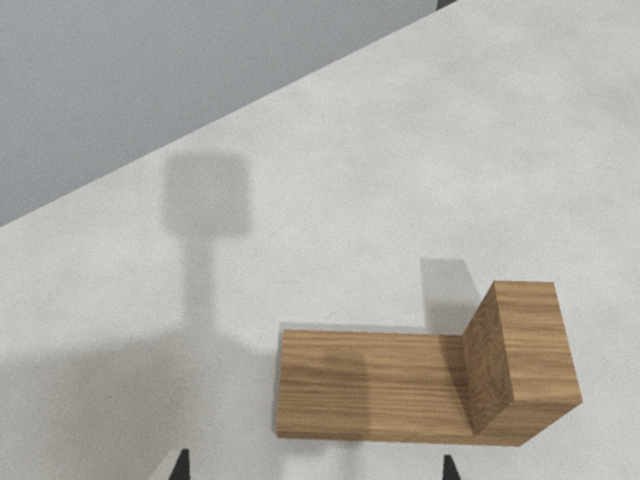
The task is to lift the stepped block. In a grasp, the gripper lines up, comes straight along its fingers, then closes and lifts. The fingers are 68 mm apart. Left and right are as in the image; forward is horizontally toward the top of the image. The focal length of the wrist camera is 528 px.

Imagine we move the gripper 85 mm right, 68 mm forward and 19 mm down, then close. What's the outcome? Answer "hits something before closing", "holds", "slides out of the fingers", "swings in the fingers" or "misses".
misses

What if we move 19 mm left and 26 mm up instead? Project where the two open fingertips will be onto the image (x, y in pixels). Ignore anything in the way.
[85, 443] and [384, 450]

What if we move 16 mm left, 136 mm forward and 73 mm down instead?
[221, 216] and [350, 219]

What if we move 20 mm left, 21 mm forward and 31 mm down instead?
[158, 418] and [358, 422]
